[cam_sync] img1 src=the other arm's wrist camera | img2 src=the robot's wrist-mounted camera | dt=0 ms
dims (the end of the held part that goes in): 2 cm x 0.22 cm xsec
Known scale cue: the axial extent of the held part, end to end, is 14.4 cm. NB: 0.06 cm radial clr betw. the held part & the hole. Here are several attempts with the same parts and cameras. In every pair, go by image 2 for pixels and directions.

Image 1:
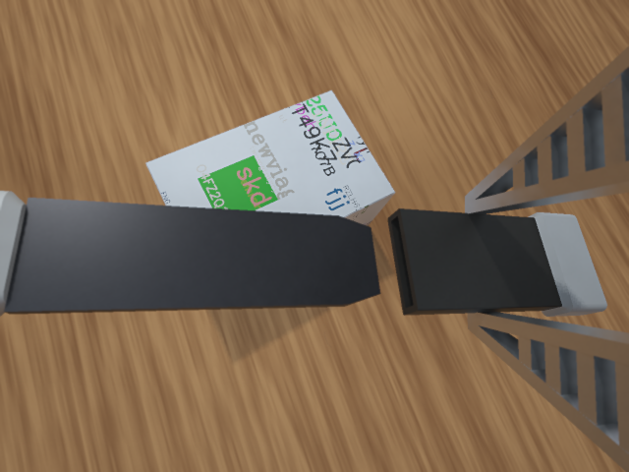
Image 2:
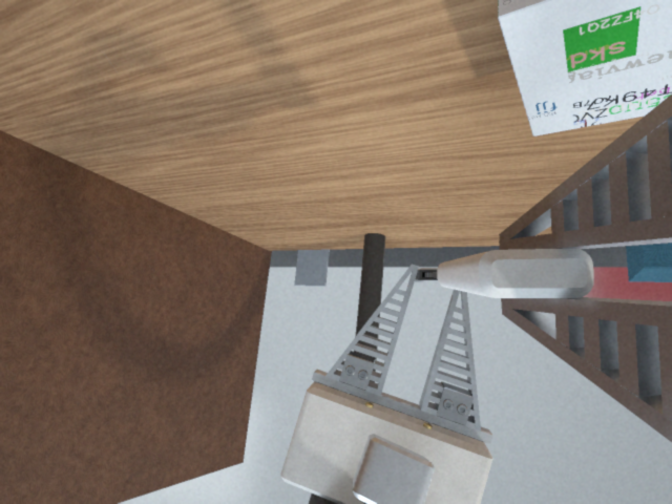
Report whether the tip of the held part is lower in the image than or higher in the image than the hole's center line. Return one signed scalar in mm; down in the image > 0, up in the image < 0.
0

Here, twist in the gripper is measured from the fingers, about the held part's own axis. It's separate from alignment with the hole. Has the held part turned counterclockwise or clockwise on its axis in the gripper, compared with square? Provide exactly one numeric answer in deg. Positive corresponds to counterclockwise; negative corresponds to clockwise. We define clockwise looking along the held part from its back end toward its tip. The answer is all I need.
0.0

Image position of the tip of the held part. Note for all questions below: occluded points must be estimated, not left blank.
[442, 274]

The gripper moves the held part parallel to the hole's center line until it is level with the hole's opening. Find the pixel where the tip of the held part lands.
[441, 274]

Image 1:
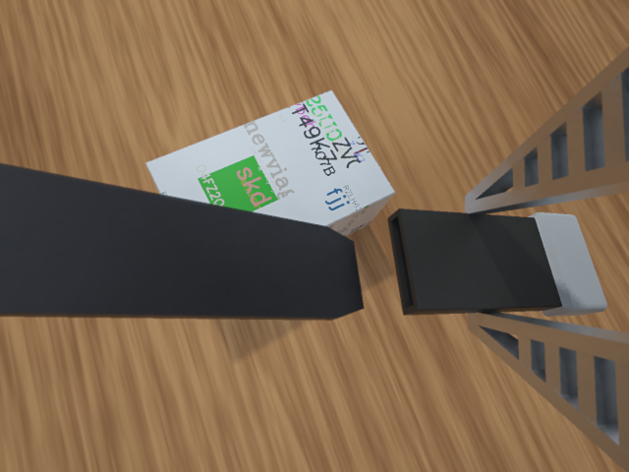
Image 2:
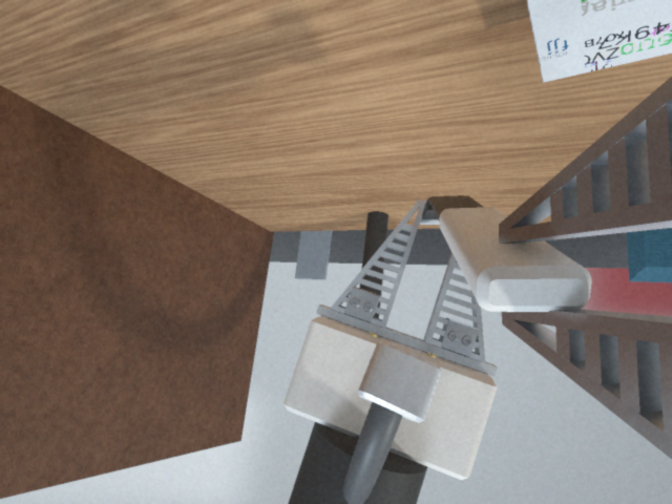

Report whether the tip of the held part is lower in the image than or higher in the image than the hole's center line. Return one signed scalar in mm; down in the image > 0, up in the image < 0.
-2

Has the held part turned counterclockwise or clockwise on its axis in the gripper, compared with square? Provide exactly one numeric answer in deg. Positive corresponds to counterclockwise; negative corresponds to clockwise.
-0.2

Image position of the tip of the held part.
[446, 197]

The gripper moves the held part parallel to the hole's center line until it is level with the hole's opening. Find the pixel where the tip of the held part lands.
[444, 200]

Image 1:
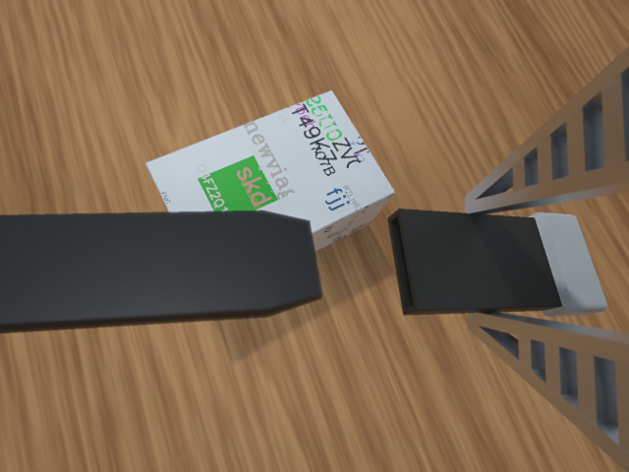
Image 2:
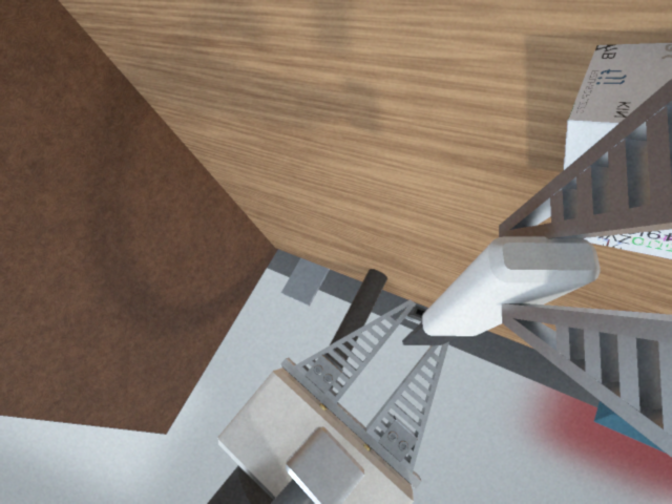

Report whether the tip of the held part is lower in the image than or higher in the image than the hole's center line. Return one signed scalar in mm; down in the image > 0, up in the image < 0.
14

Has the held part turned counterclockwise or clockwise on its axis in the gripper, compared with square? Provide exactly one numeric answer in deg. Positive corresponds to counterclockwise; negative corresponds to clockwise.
-0.9

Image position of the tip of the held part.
[419, 344]

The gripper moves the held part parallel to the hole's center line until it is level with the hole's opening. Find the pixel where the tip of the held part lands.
[414, 342]

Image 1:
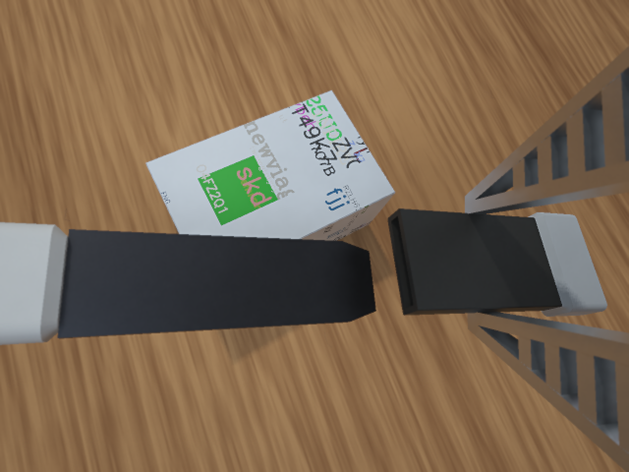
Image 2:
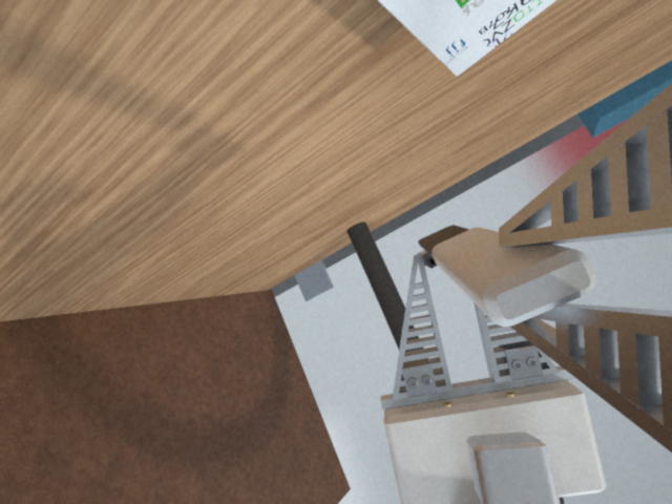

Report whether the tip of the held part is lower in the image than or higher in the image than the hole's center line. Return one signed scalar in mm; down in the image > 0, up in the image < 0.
-10

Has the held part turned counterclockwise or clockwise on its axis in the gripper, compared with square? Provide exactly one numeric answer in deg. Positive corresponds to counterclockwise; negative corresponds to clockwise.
24.3

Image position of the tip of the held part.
[434, 233]

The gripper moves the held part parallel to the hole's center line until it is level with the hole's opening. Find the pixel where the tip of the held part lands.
[433, 233]

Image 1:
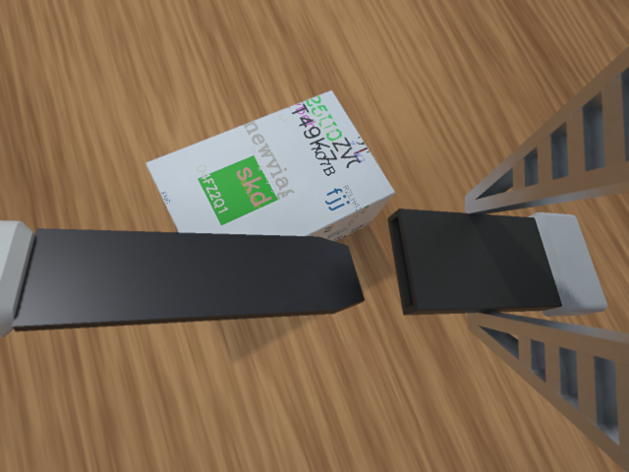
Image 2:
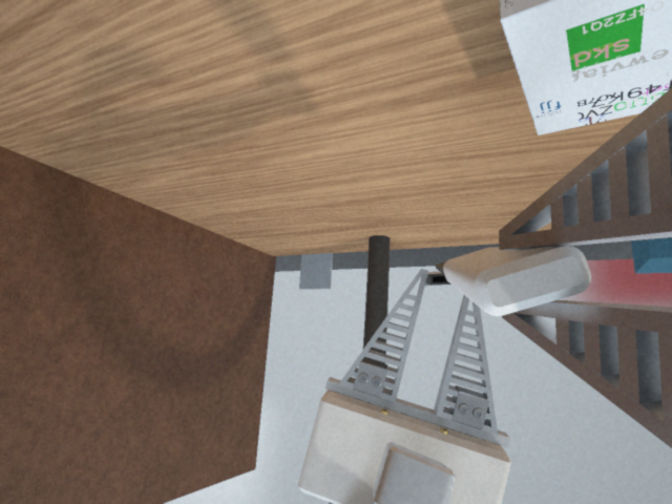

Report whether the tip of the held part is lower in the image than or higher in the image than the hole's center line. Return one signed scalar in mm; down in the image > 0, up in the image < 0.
-10

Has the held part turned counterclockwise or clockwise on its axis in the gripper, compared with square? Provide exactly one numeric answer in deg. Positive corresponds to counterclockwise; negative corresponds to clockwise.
16.8

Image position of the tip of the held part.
[452, 260]

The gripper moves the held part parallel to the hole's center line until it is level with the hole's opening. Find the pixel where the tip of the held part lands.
[450, 261]
